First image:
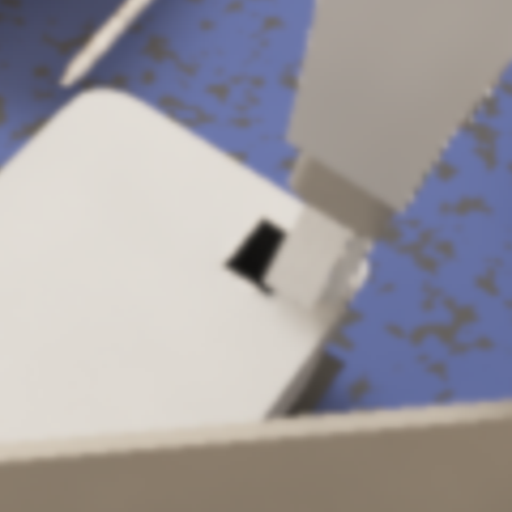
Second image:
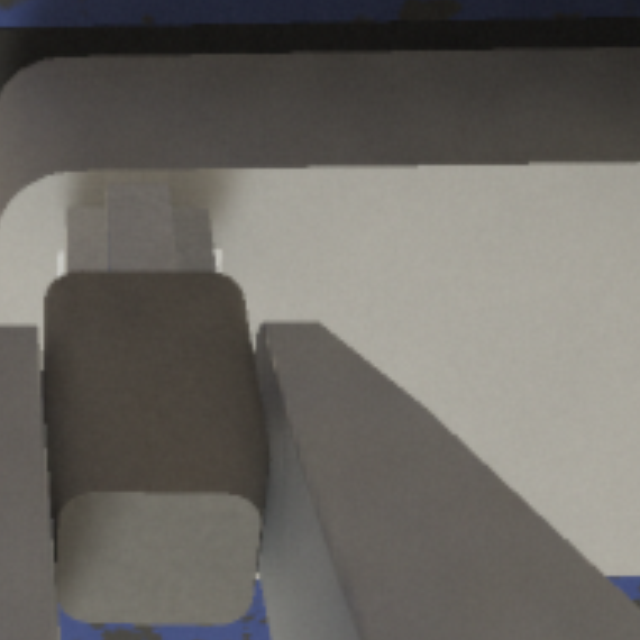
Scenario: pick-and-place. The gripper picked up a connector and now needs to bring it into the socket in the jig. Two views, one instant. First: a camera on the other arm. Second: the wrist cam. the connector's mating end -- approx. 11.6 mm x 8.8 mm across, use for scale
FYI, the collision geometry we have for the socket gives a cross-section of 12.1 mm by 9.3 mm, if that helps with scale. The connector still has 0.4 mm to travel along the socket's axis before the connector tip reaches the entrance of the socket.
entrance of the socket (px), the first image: [266, 255]
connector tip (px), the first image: [304, 274]
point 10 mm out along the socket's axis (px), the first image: [293, 201]
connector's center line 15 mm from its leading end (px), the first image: [349, 189]
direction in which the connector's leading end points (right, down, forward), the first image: [-0.35, 0.60, 0.72]
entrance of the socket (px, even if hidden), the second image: [138, 294]
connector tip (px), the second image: [134, 241]
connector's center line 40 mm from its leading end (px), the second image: [156, 552]
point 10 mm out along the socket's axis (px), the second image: [147, 359]
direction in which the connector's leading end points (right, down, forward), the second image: [0.05, -0.57, 0.82]
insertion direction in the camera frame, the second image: [0.01, -0.57, 0.82]
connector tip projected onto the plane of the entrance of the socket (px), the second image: [134, 239]
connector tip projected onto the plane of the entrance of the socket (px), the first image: [303, 276]
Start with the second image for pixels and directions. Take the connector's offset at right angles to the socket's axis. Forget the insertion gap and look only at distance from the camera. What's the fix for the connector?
Move it away from the camera.
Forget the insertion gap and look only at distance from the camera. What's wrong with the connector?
Too close to the camera.
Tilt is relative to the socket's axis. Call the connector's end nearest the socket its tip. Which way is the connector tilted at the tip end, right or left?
Right
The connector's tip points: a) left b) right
b
